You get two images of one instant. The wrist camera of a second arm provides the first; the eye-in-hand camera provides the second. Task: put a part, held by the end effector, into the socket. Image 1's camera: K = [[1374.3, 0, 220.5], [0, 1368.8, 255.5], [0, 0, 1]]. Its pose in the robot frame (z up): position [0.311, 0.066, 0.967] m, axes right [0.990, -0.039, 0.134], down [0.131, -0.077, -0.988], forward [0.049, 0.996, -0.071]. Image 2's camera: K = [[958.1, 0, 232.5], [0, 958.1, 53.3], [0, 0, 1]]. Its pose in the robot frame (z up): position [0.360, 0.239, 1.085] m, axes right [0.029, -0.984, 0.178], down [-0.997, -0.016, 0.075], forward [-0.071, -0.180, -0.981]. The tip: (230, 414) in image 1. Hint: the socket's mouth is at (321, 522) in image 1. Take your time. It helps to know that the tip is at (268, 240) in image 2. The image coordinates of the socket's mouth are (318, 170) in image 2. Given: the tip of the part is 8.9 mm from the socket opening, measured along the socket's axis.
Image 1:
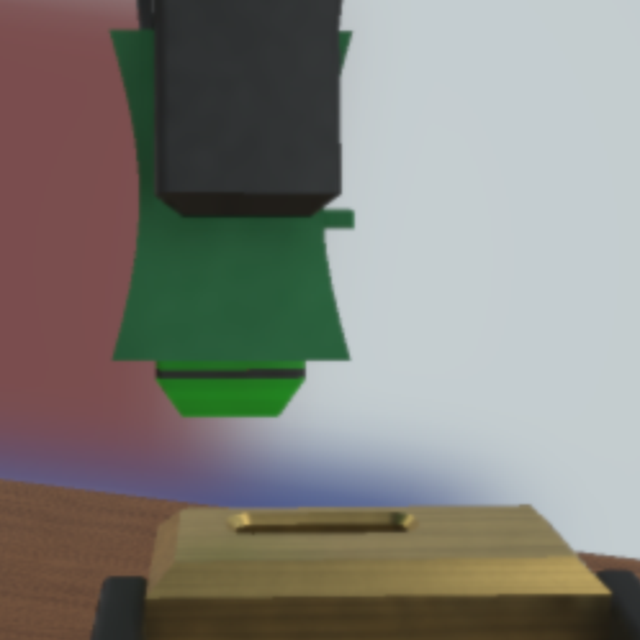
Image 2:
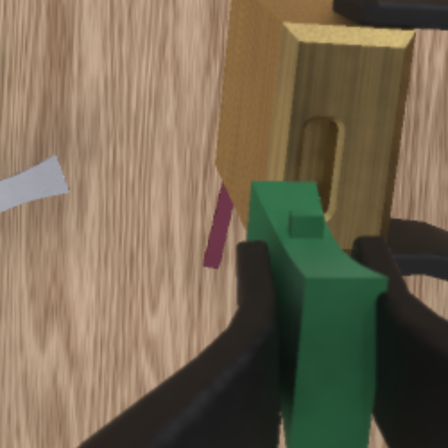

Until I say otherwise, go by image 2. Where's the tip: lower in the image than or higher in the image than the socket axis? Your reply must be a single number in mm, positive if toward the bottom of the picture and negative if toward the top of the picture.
+7.7
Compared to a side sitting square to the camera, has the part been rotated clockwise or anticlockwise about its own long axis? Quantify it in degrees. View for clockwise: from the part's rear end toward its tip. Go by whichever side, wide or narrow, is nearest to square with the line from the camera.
Clockwise, 31°
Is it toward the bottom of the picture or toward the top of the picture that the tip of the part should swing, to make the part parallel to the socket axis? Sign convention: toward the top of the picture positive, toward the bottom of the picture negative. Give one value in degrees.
+1
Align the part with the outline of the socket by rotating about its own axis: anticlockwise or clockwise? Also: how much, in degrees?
Clockwise, 1°
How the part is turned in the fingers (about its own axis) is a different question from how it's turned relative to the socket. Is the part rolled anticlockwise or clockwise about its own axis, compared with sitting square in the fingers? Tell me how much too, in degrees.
Clockwise, 6°
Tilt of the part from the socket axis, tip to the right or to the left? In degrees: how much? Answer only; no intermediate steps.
0°
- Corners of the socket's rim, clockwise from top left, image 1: (234, 515), (404, 513), (412, 529), (234, 531)
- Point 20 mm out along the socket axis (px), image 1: (320, 319)
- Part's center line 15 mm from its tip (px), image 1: (230, 270)
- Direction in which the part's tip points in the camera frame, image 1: [0.00, 1.00, 0.08]
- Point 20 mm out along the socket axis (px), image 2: (353, 216)
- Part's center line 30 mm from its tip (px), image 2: (317, 334)
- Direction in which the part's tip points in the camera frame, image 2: [-0.17, -0.21, 0.96]
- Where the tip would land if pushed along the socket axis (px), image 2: (256, 218)
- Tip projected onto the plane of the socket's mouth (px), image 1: (231, 498)
